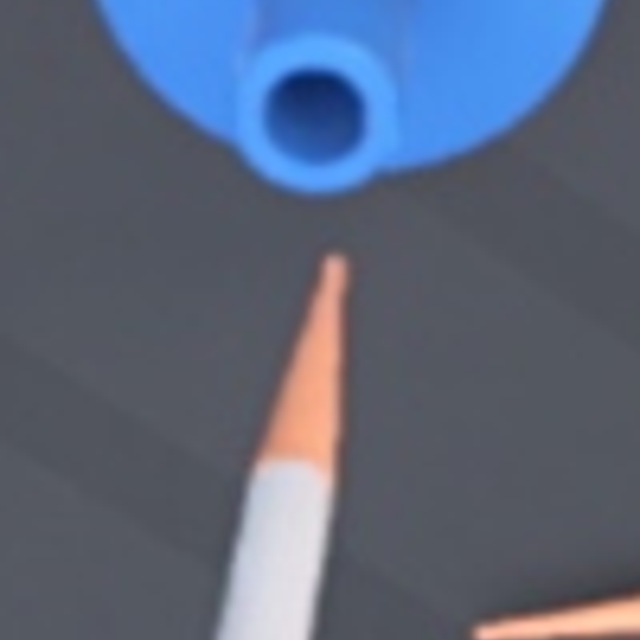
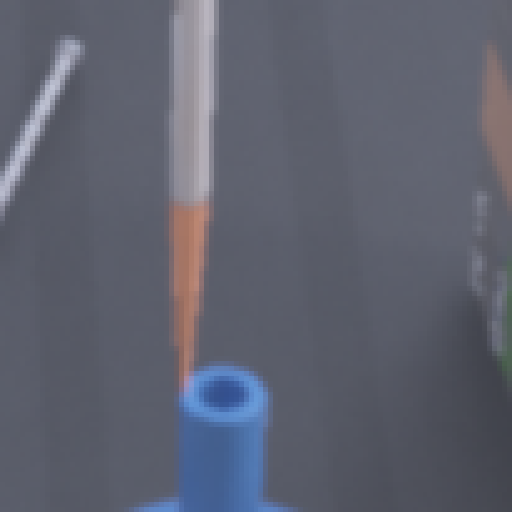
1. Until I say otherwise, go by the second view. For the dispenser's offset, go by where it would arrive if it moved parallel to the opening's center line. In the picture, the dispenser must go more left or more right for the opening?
More right
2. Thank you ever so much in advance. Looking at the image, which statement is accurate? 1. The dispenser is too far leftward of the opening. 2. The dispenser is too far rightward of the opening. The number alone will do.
1
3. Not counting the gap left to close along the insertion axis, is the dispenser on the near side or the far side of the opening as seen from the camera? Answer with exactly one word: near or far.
near
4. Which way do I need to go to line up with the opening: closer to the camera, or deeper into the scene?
Deeper into the scene.
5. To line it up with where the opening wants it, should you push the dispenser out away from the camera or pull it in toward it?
Push out
